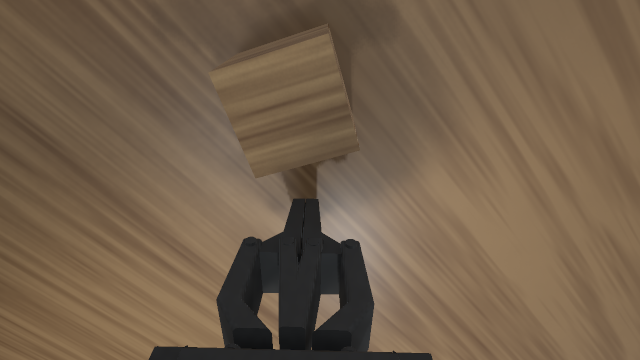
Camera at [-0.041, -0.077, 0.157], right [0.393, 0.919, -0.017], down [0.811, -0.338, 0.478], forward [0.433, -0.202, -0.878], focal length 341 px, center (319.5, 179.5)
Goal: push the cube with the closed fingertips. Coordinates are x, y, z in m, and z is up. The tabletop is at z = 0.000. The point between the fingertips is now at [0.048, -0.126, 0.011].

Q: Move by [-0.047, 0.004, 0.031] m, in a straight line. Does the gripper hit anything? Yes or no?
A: Yes

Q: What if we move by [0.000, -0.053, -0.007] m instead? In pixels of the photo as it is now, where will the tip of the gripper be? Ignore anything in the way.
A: [221, 239]
